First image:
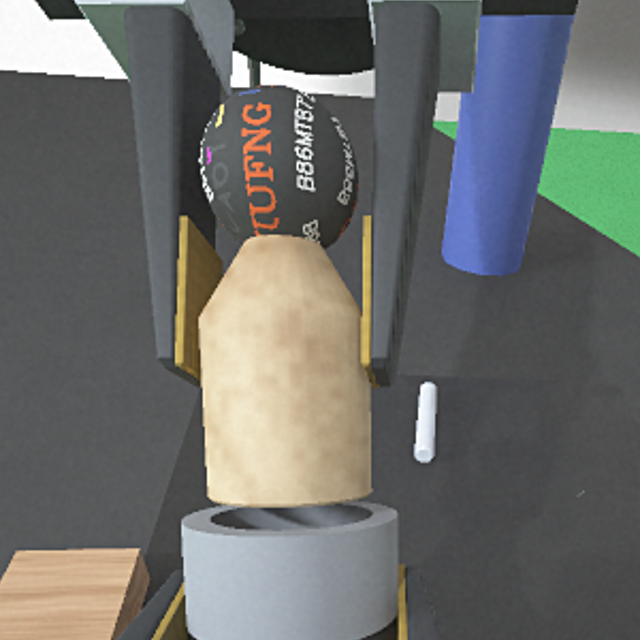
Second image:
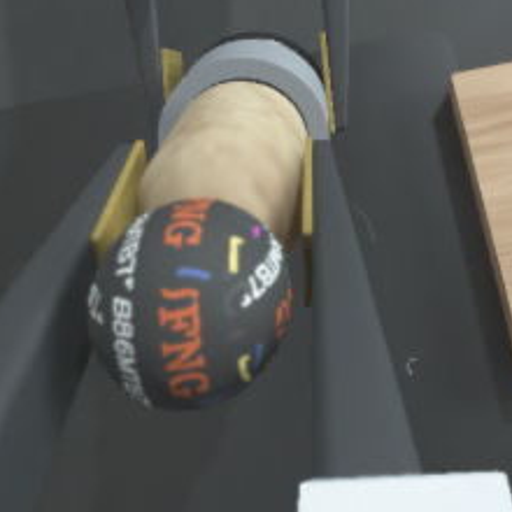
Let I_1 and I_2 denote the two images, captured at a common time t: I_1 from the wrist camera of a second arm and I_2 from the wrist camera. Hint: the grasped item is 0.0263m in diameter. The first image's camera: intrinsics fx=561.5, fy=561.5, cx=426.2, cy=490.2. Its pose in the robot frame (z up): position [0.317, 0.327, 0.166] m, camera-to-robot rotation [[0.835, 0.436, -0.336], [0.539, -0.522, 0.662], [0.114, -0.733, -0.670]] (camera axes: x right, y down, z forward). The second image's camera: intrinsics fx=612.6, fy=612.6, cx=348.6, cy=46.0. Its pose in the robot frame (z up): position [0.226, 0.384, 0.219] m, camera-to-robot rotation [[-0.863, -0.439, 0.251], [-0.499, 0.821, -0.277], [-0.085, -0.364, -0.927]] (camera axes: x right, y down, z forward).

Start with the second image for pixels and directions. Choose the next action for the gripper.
It's lined up and straight, so slide it straight in.
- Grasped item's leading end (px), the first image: [292, 495]
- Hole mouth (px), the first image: [294, 514]
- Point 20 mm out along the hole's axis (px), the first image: [290, 394]
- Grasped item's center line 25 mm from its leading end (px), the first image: [287, 341]
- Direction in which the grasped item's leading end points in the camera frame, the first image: [0.00, 0.99, 0.14]
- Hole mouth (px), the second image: [244, 139]
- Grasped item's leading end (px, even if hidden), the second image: [242, 144]
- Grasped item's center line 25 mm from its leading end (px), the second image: [223, 202]
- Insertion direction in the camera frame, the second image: [-0.05, -0.22, 0.97]
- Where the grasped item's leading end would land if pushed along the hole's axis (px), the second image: [244, 137]
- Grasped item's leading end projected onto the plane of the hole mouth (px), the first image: [293, 515]
